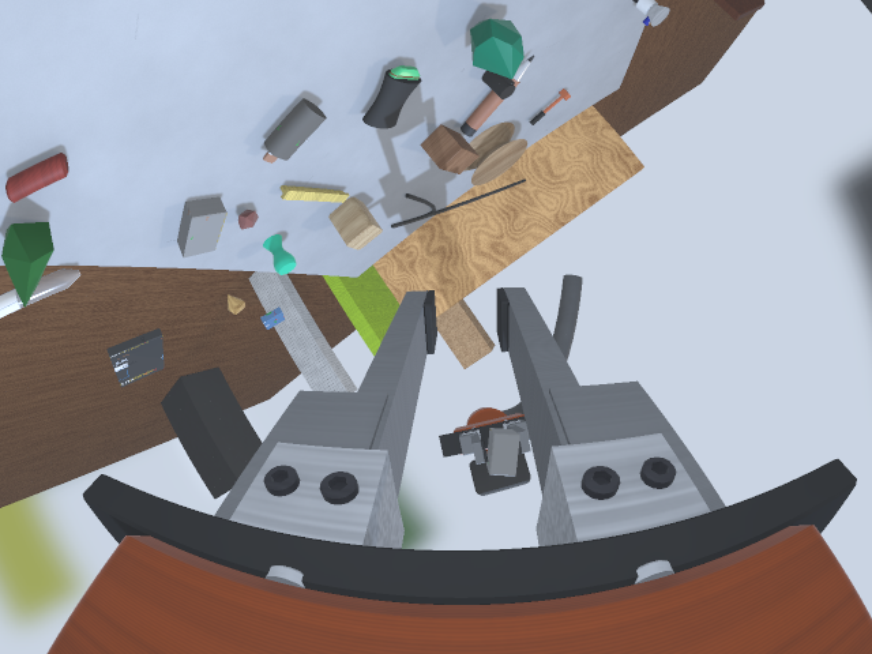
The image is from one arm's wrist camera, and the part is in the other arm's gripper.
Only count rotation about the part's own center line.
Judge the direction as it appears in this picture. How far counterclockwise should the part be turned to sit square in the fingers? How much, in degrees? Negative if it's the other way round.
17.7
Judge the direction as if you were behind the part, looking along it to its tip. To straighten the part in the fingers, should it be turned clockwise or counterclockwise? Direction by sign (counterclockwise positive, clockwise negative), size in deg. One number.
-17.7
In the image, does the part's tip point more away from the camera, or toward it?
toward
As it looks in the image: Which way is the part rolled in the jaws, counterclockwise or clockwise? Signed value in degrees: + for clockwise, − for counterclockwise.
17.7
